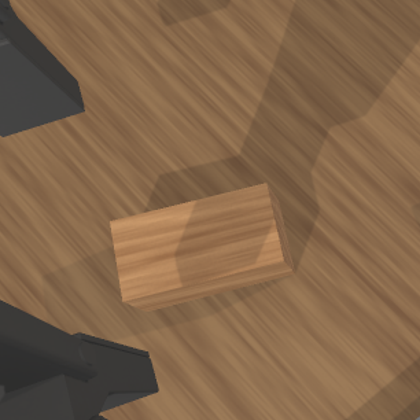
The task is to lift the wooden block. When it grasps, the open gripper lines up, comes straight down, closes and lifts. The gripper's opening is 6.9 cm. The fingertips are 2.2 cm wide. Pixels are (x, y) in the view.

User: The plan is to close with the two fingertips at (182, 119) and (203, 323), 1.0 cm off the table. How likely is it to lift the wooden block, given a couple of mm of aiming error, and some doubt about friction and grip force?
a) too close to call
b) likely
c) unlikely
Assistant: b
